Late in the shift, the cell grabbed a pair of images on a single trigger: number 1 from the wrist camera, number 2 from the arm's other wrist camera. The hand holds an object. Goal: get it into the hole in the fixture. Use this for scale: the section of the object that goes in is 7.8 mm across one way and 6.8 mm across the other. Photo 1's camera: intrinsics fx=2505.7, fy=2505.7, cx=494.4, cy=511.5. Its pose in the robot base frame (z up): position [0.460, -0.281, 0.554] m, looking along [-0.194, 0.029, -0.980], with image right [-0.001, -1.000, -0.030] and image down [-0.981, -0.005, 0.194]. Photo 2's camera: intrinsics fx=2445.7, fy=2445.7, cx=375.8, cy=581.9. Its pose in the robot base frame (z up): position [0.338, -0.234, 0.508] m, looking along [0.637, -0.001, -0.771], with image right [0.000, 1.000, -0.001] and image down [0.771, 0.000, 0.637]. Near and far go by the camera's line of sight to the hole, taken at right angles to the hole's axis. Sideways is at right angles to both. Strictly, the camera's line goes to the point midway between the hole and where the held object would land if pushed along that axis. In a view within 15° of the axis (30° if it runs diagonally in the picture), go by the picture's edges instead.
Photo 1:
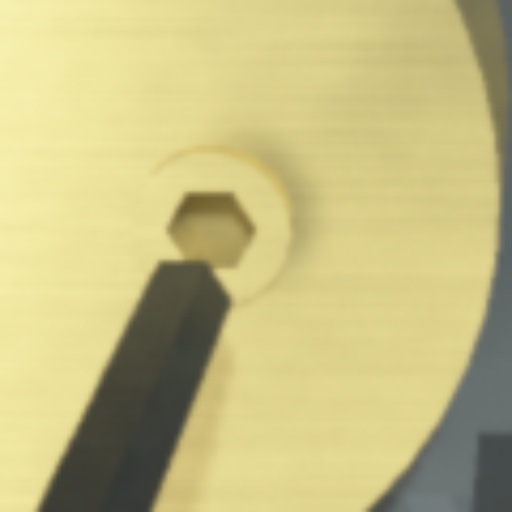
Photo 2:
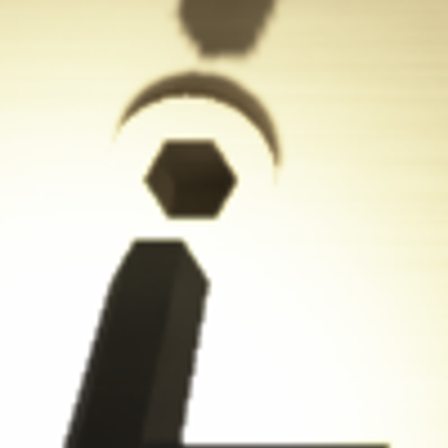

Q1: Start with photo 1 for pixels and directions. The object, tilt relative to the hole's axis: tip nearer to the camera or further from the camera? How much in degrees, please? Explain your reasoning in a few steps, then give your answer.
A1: If it were straight, the object would be seen about 20° from end-on
It's seen about 21° from end-on
Its tail end leans 21 - 20 = 1° further from the camera, so its tip points nearer to the camera
=> Nearer, 1°
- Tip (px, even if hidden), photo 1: (186, 298)
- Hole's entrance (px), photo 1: (211, 230)
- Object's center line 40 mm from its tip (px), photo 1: (101, 494)
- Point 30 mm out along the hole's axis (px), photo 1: (160, 341)
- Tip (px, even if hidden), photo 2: (160, 279)
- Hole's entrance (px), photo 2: (190, 180)
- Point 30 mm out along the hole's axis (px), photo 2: (162, 313)
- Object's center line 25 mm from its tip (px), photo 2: (130, 408)
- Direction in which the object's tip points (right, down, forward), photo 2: [0.00, -0.45, 0.89]
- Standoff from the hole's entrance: 21.3 mm
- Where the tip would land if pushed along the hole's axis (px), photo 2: (180, 187)
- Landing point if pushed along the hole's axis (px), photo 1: (220, 223)
